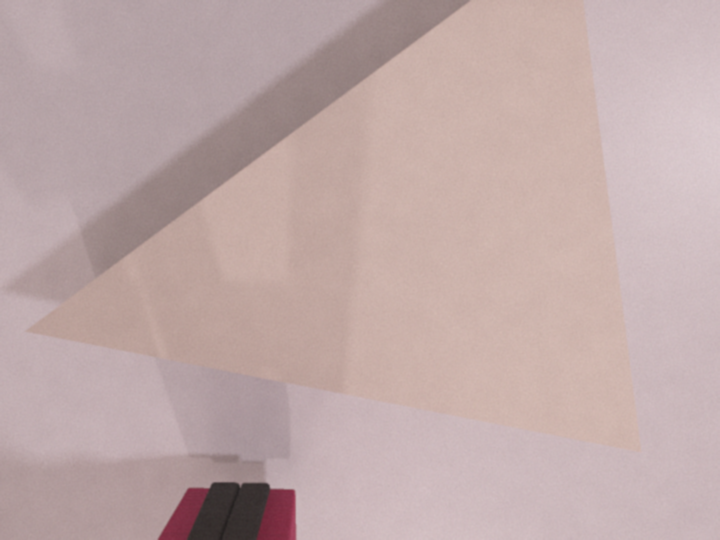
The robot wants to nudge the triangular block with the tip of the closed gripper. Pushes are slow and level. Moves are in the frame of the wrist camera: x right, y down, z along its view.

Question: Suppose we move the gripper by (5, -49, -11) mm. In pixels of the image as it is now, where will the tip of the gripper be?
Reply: (258, 258)

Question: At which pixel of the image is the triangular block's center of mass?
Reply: (403, 237)

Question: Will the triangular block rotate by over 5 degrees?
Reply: Yes.

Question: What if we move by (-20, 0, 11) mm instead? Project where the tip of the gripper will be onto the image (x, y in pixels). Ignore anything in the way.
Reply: (154, 496)
